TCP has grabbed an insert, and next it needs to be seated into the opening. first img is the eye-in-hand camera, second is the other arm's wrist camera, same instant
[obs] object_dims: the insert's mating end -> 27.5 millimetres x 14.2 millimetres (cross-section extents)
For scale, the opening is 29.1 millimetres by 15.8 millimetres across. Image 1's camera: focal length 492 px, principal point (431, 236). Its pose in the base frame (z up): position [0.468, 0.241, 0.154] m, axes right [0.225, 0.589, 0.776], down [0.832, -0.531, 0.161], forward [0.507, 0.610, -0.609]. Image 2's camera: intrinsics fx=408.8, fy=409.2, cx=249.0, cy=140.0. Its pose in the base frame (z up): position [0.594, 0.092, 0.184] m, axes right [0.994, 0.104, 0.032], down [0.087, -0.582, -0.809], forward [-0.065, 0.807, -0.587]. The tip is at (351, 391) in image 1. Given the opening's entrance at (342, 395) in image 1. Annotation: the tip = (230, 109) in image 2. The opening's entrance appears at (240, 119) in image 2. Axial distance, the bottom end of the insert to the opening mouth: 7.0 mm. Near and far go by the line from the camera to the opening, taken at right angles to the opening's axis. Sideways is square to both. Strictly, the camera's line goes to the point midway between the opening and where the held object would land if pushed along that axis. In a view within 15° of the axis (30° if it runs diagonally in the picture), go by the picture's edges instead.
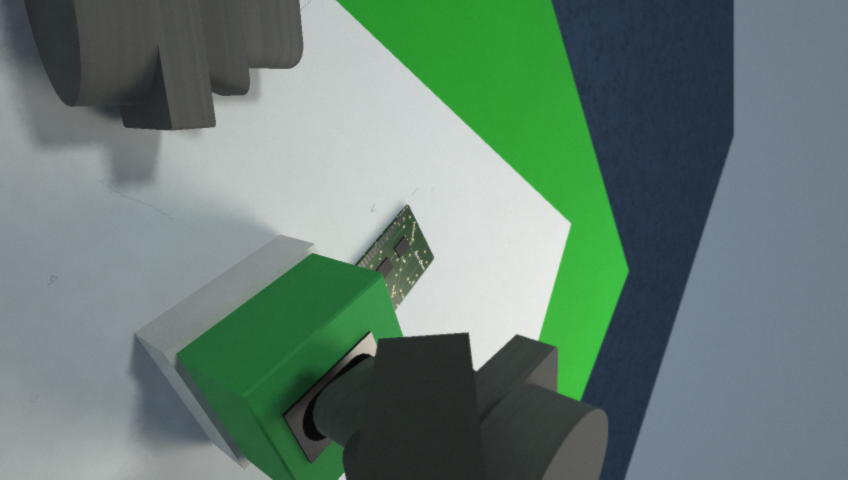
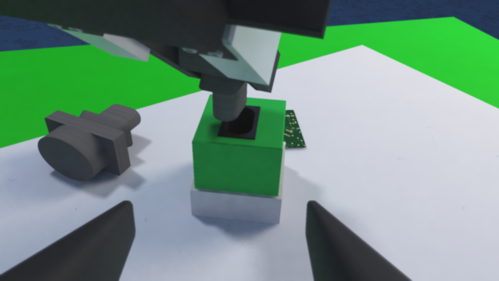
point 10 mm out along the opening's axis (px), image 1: (366, 408)

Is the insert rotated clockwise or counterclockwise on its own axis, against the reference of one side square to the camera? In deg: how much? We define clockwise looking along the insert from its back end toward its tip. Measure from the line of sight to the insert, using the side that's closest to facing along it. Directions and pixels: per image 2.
clockwise, 21 degrees
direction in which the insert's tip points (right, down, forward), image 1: [-0.78, -0.16, 0.61]
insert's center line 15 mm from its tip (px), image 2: (230, 85)
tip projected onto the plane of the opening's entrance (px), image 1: (334, 383)
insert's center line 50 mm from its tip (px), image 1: (512, 475)
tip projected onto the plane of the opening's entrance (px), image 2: (230, 119)

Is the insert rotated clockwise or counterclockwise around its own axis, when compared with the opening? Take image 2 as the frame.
clockwise

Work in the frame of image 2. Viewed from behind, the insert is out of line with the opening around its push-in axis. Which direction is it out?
Clockwise
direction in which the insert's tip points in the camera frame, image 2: [-0.03, 0.81, 0.59]
